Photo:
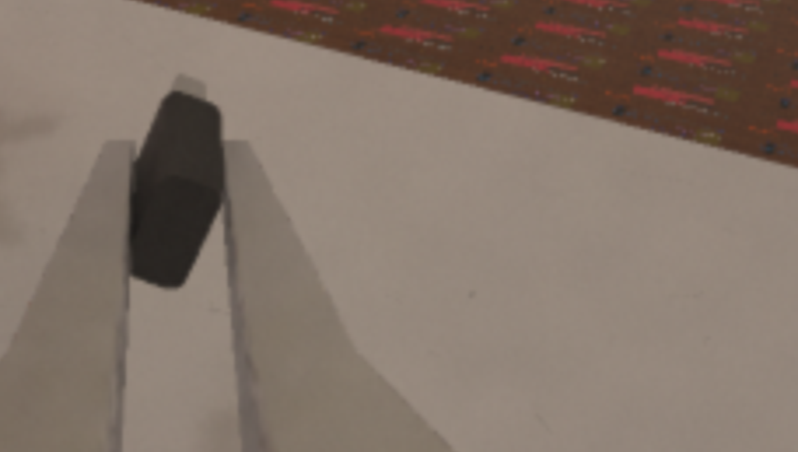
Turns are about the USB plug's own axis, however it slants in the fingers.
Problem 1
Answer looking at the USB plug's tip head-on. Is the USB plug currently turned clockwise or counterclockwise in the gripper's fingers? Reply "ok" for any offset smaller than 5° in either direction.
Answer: Counterclockwise

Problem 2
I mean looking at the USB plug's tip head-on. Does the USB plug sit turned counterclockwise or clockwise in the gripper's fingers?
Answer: Counterclockwise

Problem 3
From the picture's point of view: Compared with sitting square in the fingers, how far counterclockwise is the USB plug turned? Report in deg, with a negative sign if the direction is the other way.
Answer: -22

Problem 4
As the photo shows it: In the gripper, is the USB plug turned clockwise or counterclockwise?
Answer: Clockwise
